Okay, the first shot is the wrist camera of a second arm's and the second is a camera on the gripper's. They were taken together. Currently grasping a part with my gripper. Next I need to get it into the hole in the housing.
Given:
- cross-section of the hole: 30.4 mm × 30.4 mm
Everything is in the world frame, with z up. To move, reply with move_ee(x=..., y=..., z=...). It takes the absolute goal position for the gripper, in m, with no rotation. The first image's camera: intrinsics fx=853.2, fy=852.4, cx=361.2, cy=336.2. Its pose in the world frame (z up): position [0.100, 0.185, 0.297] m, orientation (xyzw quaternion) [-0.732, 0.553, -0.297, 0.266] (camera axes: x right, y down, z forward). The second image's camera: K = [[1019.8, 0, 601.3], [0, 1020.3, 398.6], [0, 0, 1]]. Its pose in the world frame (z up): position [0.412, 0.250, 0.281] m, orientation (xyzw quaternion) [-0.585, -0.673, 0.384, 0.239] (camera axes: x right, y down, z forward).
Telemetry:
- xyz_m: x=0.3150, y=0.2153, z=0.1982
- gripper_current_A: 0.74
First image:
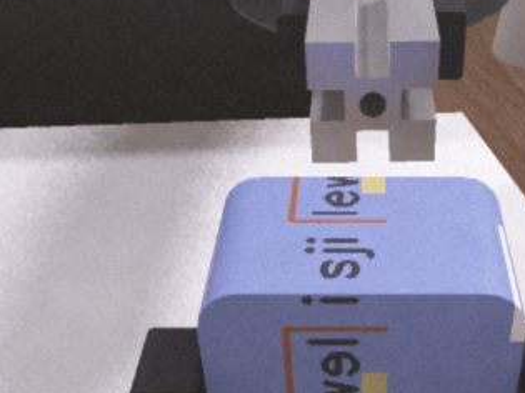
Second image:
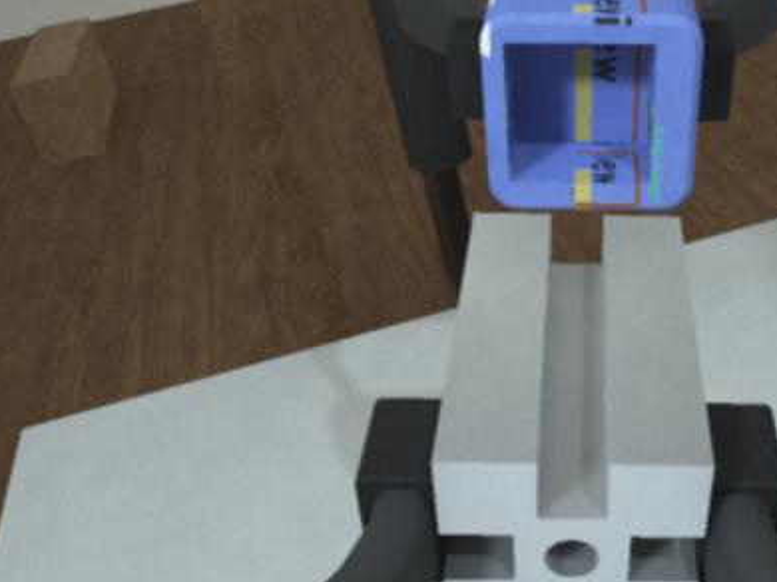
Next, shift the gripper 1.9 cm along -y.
move_ee(x=0.3150, y=0.1963, z=0.1982)
